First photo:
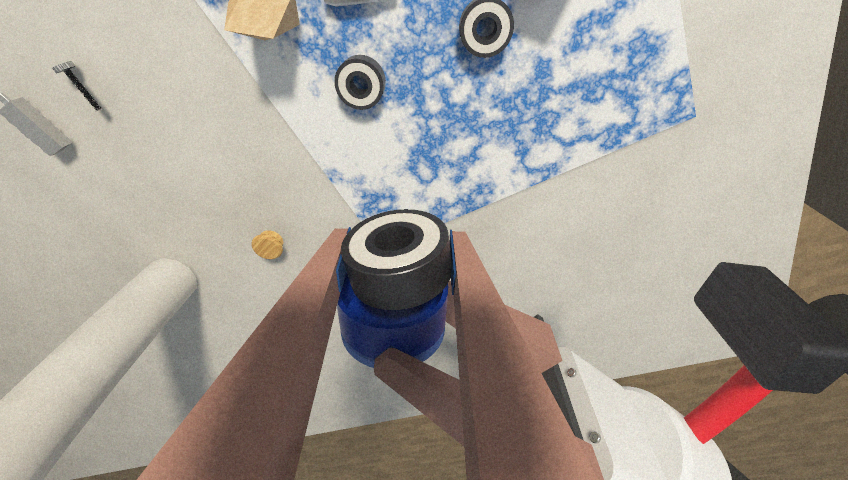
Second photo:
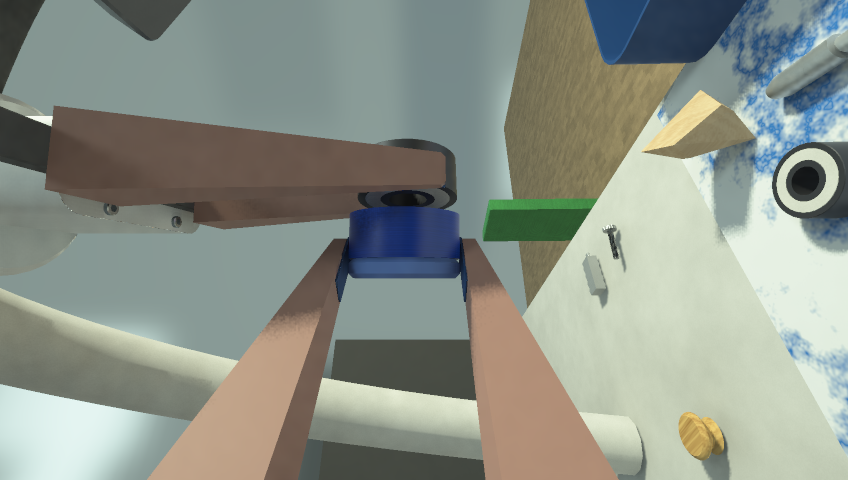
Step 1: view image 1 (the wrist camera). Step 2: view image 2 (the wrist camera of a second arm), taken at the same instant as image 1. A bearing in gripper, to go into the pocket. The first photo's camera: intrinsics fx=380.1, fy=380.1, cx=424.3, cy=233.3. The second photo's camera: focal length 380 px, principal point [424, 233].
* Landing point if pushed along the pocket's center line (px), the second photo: [407, 214]
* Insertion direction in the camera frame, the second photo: [0.00, 0.99, -0.11]
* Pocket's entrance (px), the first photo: [392, 285]
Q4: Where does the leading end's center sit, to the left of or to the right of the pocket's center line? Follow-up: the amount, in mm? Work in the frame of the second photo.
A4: Right, 1 mm
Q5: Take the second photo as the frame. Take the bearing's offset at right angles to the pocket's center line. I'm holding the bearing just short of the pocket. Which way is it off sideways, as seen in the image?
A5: Right.
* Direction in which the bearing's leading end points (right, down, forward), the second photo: [0.02, 0.97, -0.25]
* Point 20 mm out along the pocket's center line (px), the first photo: [390, 242]
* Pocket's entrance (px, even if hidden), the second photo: [405, 216]
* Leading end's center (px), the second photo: [407, 199]
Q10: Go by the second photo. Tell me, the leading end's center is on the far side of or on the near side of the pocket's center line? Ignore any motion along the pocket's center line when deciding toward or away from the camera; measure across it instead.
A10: Near side
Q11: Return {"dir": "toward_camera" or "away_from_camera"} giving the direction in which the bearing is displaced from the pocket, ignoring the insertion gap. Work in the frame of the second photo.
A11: {"dir": "toward_camera"}
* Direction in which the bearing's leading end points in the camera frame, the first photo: [0.12, 0.81, 0.58]
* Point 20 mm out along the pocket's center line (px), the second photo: [405, 166]
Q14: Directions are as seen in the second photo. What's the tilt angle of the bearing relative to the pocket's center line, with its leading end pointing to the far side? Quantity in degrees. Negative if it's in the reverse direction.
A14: -8.5
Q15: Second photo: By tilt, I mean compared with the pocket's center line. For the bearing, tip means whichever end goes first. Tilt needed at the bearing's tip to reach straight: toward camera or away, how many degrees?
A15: Away, 8.5°
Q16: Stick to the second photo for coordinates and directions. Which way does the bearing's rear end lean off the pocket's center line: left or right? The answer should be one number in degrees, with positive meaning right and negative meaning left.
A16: -0.6
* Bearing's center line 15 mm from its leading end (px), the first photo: [394, 239]
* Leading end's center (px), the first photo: [401, 272]
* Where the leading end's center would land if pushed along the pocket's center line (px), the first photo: [401, 283]
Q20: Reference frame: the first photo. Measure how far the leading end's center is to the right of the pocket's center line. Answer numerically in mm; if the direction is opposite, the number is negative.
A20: 4
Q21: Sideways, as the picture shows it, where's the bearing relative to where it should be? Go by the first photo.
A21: Too far right
